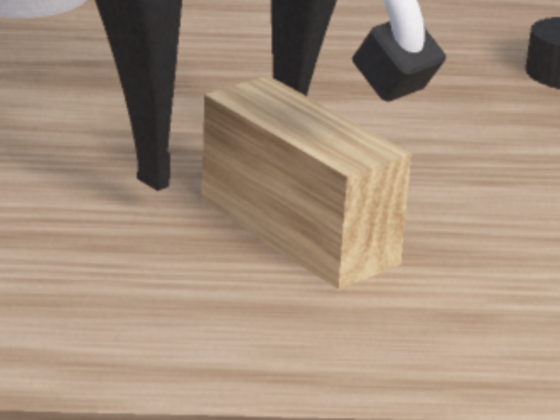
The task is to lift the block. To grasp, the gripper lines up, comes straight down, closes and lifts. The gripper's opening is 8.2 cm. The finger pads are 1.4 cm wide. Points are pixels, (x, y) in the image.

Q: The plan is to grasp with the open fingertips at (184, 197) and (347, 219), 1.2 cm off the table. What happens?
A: A finger hits the block on the way in.
